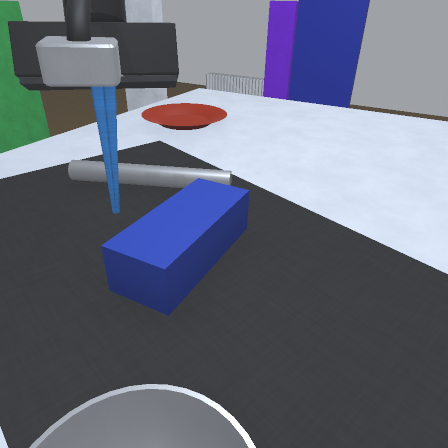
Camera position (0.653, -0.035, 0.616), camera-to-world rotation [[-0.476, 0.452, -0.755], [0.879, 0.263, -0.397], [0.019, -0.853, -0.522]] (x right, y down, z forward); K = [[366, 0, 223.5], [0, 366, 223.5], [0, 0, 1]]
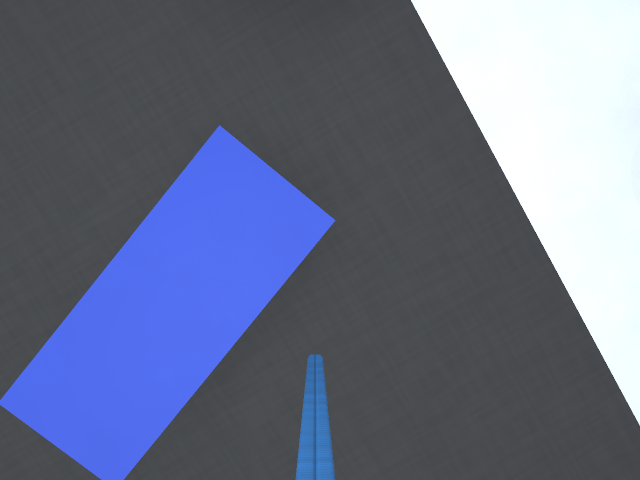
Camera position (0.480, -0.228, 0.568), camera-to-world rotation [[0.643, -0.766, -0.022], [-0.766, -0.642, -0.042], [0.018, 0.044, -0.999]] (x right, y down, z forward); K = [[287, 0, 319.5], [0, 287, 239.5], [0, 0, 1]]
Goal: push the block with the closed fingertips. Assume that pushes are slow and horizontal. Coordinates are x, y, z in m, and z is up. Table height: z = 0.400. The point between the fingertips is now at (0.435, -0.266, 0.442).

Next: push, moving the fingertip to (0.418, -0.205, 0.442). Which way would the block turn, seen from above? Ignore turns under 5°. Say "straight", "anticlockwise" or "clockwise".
anticlockwise

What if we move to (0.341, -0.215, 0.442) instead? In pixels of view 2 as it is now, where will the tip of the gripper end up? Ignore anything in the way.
(93, 444)

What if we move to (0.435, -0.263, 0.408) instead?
(311, 327)
